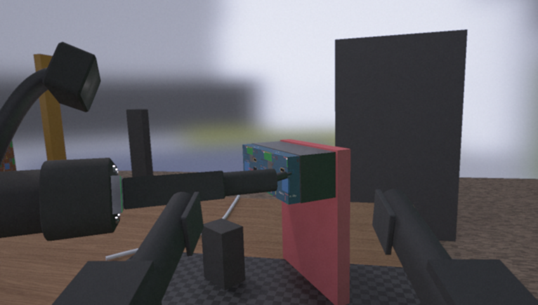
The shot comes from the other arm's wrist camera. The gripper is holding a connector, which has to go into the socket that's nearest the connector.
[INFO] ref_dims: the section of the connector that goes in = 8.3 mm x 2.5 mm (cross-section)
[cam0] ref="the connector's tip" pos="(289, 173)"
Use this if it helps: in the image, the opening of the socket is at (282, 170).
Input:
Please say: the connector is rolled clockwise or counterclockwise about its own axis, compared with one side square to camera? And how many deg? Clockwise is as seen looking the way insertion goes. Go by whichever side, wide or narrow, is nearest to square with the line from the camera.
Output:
Can't tell exactly from this view: somewhere between 41 deg clockwise and 14 deg counterclockwise. I'd look again from closer, or from another side.
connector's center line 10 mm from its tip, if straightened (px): (280, 174)
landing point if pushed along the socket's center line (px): (291, 173)
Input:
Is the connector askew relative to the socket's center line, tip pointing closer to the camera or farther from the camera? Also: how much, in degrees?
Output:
Can't tell exactly from this view: probably between 5 deg closer and 28 deg farther. A closer look or another angle would help.
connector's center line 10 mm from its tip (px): (281, 175)
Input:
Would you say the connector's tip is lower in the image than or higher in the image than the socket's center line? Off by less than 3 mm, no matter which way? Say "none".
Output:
lower
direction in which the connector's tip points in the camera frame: [0.82, -0.20, 0.53]
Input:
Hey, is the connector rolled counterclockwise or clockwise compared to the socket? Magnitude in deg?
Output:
Unclear from this view: probably between 9 deg clockwise and 45 deg counterclockwise. I'd look again from closer, or from another side.
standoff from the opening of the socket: 2 mm
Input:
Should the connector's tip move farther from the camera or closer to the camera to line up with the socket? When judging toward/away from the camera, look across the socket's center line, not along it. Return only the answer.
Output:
farther
